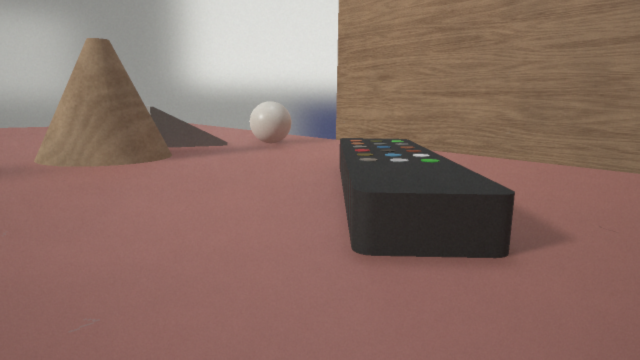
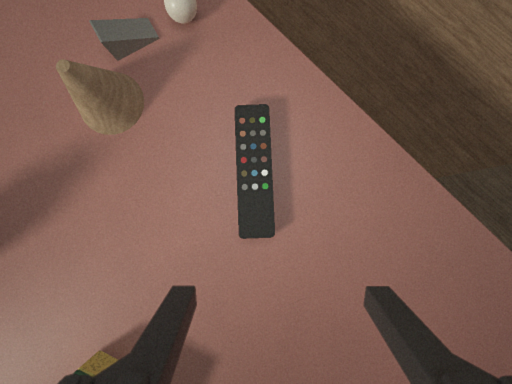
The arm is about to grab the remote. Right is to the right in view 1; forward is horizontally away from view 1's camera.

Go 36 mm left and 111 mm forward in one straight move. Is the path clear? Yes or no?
Yes
